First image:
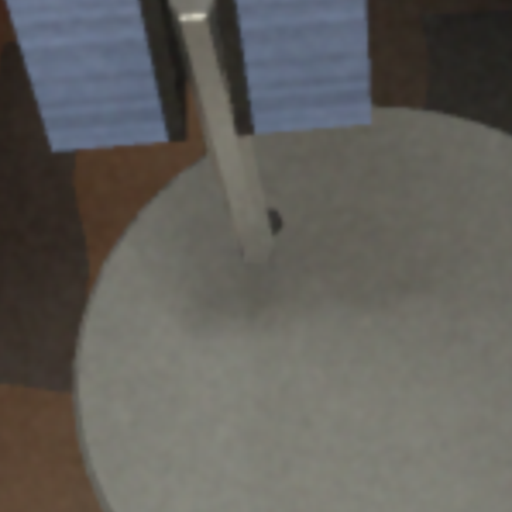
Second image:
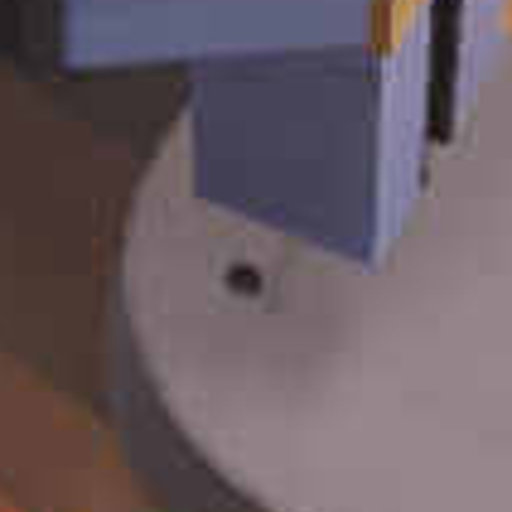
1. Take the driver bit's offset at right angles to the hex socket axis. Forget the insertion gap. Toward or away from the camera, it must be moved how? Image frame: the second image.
Away from the camera
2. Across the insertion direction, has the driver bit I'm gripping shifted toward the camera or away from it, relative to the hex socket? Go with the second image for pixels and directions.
It has shifted toward the camera.
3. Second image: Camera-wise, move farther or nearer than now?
Farther
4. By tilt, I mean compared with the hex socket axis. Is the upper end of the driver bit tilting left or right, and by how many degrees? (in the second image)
Right, 5 degrees
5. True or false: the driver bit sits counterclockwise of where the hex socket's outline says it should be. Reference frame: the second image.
True.
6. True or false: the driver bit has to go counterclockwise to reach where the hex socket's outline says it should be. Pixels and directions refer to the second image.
False.
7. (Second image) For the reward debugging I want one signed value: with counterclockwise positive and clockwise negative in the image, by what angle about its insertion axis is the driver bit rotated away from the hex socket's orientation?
11°
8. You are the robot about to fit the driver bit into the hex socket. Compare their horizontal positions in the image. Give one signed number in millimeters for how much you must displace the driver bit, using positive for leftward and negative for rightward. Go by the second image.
+3.5 mm
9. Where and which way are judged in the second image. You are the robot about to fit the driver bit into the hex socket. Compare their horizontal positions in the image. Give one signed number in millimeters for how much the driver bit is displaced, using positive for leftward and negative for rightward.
-3.5 mm
